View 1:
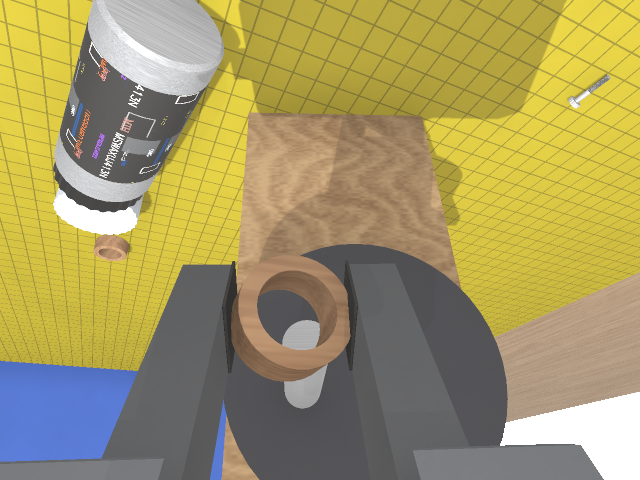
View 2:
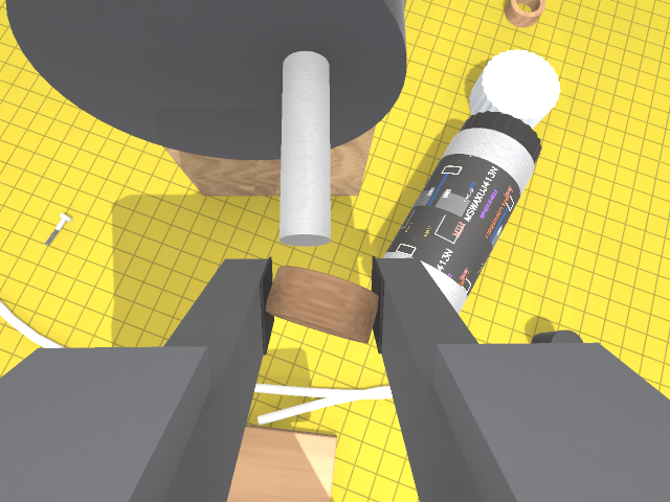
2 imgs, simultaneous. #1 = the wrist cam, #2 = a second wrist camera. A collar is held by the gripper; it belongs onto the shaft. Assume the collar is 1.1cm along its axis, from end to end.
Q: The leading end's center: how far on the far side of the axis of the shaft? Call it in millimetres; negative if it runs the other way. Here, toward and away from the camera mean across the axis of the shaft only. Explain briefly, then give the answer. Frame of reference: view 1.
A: View 1: leading end at (283, 325), shaft at (307, 343)
View 2: leading end at (329, 283), shaft at (305, 240)
Let g be the gap along the axis, d the offset away from view 1's camera, and s the offset to the right in view 1
s ≈ -5.7 mm
In view 1 it looks 3.6 mm out along the axis: 0.32 g + 0.94 d + 0.08 s = 3.6
In view 2 it looks 10.3 mm out along the axis: 0.97 g + 0.24 d = 10.3
Solving: g = 10.4 mm, d = 0.8 mm
Final answer: 0.8
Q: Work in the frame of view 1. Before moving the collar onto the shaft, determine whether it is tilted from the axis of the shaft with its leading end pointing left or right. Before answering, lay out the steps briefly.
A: Leading end at (283, 325)
10 mm back along its center line: (297, 309)
If it were straight, that would be at (283, 308)
The difference has a component of 14.3 px right
At about 4.75 px/mm, that's 14.3 / 4.75 = 3.0 mm
Its back end leans asin(3.0 / 10) = 17° that way, so its leading end points left
Final answer: left
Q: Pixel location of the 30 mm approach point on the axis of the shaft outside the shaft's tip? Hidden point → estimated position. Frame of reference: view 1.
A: (312, 292)
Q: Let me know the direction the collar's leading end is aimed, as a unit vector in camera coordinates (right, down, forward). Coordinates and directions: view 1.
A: [-0.35, 0.49, 0.80]
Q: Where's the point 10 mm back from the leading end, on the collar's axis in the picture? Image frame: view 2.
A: (316, 324)
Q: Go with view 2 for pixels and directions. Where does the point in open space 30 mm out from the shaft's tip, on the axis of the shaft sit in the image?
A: (304, 369)
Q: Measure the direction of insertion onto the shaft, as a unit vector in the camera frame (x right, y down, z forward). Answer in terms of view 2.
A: [-0.01, -0.97, 0.23]
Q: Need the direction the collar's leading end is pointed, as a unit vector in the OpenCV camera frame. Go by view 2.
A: [0.29, -0.93, 0.24]
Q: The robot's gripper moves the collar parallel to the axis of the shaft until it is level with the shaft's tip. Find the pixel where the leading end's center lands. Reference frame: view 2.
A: (328, 241)
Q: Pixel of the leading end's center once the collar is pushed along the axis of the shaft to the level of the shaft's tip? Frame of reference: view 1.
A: (284, 340)
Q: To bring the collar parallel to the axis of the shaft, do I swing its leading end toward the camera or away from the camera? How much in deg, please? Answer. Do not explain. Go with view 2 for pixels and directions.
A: toward, 1 deg
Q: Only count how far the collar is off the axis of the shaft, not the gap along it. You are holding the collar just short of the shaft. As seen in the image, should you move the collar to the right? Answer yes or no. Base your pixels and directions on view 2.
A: No
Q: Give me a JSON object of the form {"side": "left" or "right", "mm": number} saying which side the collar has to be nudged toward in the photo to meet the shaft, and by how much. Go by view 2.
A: {"side": "left", "mm": 5.7}
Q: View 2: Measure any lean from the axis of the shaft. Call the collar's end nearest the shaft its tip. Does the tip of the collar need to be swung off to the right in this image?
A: No.
